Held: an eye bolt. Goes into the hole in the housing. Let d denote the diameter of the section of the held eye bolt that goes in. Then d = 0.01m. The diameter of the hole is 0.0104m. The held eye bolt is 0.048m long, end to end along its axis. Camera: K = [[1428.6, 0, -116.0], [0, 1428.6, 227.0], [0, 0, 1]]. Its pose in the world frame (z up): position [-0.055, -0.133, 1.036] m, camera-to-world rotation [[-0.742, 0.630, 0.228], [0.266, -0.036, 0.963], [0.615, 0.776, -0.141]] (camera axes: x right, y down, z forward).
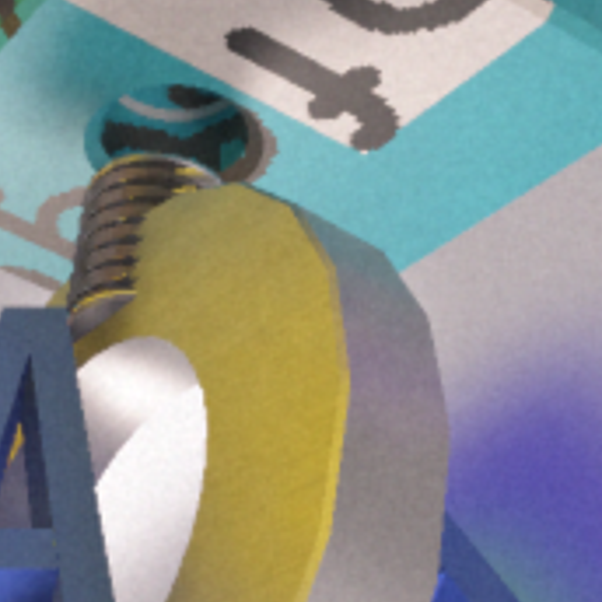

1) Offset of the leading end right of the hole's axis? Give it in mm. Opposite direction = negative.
-0.8
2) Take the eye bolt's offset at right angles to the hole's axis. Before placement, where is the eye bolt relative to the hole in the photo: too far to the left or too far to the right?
It's too far to the left.
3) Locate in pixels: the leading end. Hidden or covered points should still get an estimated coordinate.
(158, 198)
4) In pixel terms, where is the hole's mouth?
(172, 146)
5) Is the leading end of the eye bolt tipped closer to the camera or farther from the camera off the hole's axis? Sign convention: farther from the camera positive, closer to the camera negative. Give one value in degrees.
1.0
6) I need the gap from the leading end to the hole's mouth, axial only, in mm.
6.3 mm
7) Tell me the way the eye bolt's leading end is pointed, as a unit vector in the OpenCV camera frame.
[0.21, -0.77, 0.61]
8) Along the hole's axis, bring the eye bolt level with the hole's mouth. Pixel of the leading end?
(162, 128)
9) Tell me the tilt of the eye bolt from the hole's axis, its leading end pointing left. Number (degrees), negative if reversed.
-2.8
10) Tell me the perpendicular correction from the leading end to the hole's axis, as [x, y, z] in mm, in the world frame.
[0.3, 1.4, 1.3]
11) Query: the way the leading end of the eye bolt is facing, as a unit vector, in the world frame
[-0.50, 0.67, -0.55]
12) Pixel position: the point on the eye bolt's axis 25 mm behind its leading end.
(117, 536)
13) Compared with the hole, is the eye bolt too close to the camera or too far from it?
Too close
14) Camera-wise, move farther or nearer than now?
Farther
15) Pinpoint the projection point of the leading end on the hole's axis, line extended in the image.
(169, 216)
